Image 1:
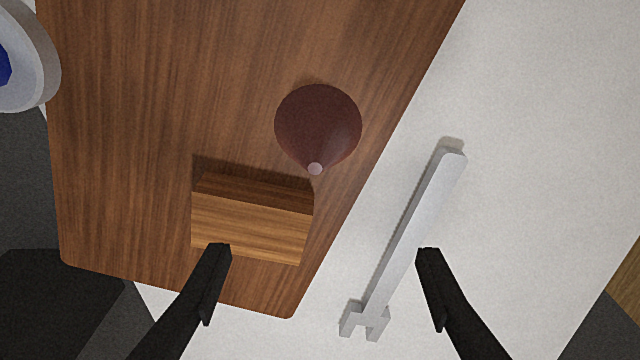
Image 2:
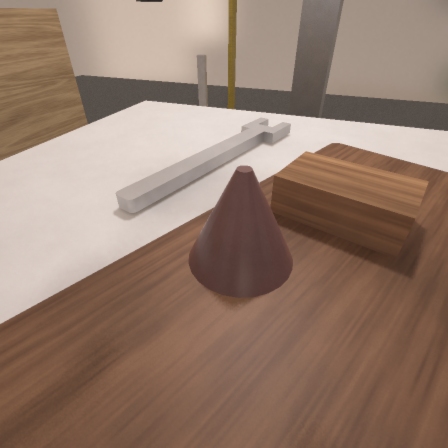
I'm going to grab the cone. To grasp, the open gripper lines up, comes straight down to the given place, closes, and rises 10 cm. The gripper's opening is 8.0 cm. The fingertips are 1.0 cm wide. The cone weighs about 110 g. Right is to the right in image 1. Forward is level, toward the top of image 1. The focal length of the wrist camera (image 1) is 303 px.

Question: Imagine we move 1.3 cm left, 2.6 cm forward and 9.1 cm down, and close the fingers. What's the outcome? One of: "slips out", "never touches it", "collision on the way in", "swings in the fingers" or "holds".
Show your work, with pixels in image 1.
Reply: Open fingertips: (244, 119) and (367, 121)
Their height above the table: 5.6 cm
Way in: clear.
Between the pads: nothing. They close 1.2 cm to the side of it.
Answer: never touches it

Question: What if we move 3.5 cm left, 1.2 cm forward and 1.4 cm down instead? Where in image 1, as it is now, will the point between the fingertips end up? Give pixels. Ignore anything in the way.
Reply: (247, 211)

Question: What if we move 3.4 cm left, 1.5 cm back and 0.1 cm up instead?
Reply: (248, 276)

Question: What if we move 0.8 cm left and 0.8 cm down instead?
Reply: (305, 239)

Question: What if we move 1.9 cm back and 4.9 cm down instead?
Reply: (324, 216)

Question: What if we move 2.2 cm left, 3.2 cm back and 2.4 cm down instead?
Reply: (284, 263)

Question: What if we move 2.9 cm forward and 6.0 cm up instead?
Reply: (320, 356)

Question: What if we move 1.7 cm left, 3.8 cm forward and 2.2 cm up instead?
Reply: (266, 214)

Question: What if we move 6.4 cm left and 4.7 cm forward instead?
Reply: (145, 153)
